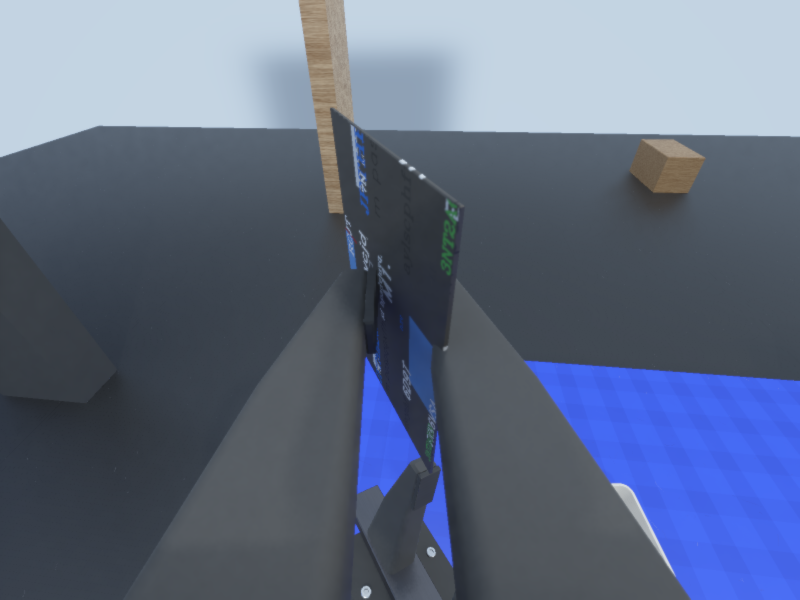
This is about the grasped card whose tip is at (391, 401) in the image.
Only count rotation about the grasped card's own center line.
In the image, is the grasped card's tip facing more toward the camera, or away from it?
away
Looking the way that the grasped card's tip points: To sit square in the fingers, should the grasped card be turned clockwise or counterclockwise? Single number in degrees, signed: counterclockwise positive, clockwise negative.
-25
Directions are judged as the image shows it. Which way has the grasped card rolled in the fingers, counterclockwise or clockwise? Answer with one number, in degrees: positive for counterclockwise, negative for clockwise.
25
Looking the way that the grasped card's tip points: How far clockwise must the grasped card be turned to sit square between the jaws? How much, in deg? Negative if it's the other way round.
25
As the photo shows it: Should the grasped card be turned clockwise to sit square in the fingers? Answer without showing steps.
yes
